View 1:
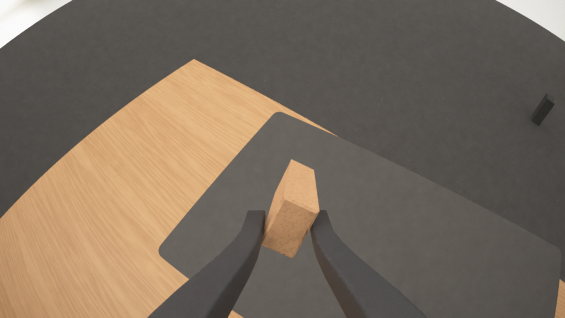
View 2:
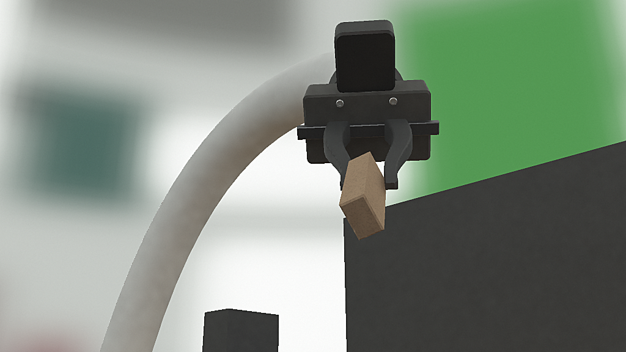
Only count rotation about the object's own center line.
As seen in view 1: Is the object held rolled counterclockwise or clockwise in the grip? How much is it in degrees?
25° clockwise
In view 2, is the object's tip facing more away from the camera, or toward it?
Toward
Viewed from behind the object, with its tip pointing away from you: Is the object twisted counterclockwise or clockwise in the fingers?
Clockwise
